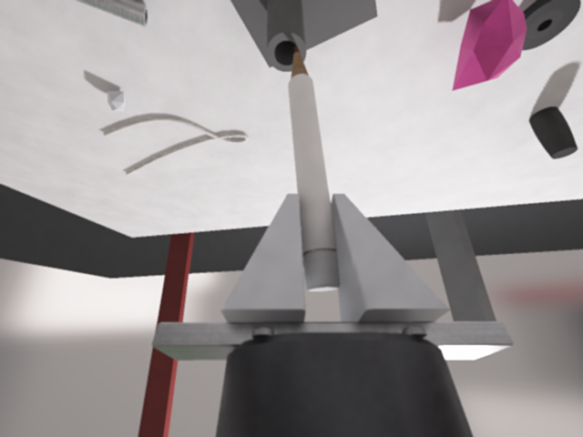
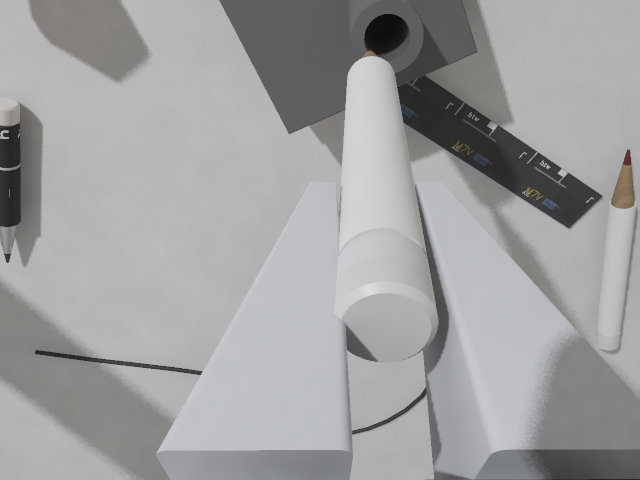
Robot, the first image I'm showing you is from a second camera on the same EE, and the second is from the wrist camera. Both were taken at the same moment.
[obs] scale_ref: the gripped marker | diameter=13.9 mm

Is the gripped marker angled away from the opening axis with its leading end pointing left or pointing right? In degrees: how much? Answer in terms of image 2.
right, 2°

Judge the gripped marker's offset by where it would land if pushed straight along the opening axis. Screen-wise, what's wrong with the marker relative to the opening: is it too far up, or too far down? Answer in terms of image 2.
It's too far down on the screen.

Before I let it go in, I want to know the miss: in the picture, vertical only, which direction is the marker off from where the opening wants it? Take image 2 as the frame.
Down
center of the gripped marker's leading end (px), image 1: (296, 46)
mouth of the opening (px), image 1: (286, 53)
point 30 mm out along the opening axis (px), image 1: (287, 89)
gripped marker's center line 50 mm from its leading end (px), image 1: (303, 109)
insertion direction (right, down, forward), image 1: [-0.03, -0.92, 0.38]
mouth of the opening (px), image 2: (387, 38)
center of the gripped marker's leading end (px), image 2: (369, 51)
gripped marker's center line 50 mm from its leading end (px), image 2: (372, 100)
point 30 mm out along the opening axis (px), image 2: (395, 62)
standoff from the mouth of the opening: 0.2 mm
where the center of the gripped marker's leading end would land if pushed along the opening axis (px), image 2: (369, 51)
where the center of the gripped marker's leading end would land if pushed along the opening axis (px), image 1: (296, 46)

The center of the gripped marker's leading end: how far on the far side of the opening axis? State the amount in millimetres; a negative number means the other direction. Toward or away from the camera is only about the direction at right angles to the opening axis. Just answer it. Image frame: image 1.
-4.0

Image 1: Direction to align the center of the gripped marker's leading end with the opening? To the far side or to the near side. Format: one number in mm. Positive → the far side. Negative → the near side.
+4.0
